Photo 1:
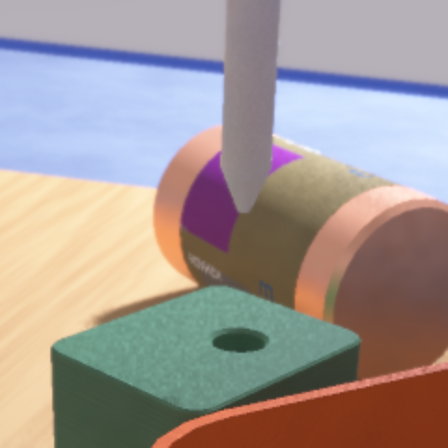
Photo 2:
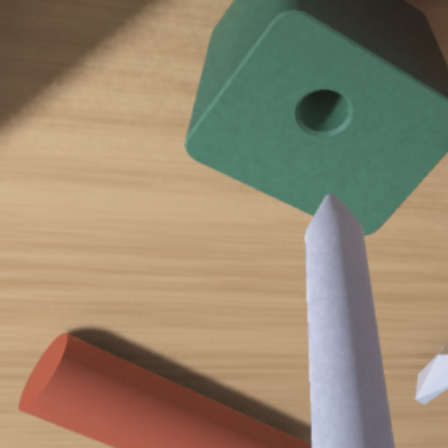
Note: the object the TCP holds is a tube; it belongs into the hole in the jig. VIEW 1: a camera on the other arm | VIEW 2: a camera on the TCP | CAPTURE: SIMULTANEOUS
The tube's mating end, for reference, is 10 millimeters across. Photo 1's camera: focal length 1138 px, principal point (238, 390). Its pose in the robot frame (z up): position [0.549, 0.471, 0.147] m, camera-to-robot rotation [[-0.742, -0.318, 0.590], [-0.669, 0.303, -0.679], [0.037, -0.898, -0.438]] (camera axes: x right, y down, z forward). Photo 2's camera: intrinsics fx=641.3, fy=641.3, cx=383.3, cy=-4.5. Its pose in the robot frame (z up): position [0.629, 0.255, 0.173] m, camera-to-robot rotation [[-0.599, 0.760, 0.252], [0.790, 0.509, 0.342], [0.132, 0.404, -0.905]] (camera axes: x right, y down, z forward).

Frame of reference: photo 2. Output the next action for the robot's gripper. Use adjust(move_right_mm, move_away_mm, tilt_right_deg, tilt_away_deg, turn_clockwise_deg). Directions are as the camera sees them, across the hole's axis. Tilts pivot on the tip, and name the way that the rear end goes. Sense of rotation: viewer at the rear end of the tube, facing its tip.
adjust(0.0, 0.0, 0, 0, 0)
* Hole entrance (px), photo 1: (238, 339)
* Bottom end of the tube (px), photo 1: (243, 210)
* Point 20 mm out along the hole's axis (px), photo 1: (242, 248)
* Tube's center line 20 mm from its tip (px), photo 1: (248, 109)
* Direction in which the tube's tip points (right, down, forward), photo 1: [-0.04, 0.90, 0.44]
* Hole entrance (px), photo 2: (324, 113)
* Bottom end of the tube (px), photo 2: (331, 199)
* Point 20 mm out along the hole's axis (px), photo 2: (328, 171)
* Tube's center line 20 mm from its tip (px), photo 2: (339, 287)
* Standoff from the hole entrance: 28 mm
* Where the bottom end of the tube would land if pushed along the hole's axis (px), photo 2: (323, 113)
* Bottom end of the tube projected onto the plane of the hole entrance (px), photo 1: (238, 339)
